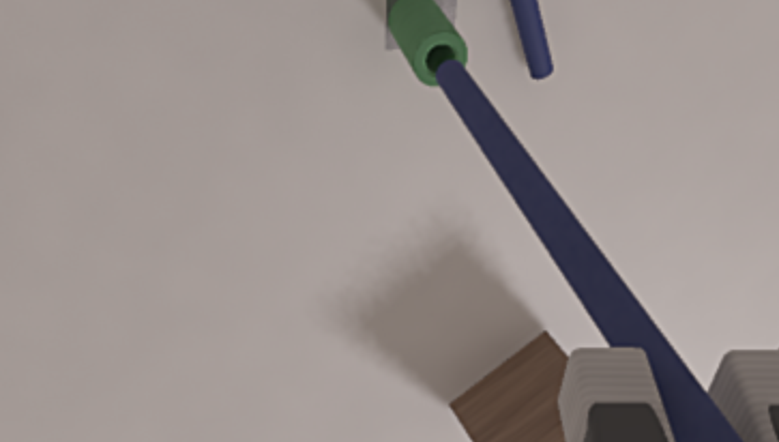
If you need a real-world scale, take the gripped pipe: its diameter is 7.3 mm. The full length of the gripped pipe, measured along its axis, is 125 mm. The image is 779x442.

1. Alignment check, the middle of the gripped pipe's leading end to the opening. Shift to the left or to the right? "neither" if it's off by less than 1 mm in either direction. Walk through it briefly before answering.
Tip at (450, 74), opening at (440, 60)
Gap along the axis ≈ 8.8 mm
Pushed straight in, it lands at (440, 59)
Its miss has a component of 0.2 px to the left
Scale that way ≈ 3.9 px/mm
Offset = 0.2 / 3.9 = 0.1 mm
Final answer: neither
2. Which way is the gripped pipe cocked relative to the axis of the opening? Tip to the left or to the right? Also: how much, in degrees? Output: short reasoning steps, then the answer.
Tip at (450, 74)
50 mm back along its center line: (523, 179)
If it were straight, that would be at (522, 183)
The difference has a component of 1.0 px to the right
At about 4.96 px/mm, that's 1.0 / 4.96 = 0.2 mm
Its tail end leans asin(0.2 / 50) = 0° that way
Final answer: 0°
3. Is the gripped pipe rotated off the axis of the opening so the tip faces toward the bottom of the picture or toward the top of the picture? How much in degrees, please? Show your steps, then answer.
Tip at (450, 74)
50 mm back along its center line: (523, 179)
If it were straight, that would be at (522, 183)
The difference has a component of 3.7 px toward the top of the picture
At about 4.61 px/mm, that's 3.7 / 4.61 = 0.8 mm
Its tail end leans asin(0.8 / 50) = 1° that way, so its tip points toward the bottom of the picture
Final answer: 1° down
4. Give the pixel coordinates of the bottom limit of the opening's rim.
(439, 74)
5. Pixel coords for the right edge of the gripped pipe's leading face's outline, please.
(465, 73)
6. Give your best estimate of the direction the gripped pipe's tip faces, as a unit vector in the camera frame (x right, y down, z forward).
[-0.19, -0.67, 0.72]
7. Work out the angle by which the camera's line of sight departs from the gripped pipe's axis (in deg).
29
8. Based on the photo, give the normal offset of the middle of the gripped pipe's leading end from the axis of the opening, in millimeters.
0.1
